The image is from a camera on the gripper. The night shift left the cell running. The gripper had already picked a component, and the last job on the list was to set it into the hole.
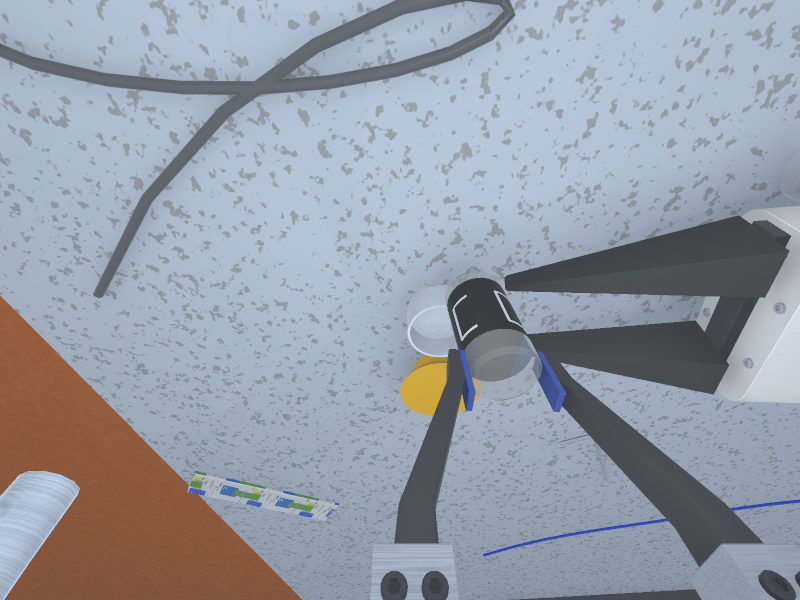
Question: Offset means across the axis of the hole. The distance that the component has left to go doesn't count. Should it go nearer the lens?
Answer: No

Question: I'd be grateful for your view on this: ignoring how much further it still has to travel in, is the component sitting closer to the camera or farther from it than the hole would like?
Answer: closer

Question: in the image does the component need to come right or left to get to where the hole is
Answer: left

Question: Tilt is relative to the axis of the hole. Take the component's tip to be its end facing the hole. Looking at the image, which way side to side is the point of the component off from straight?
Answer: Left
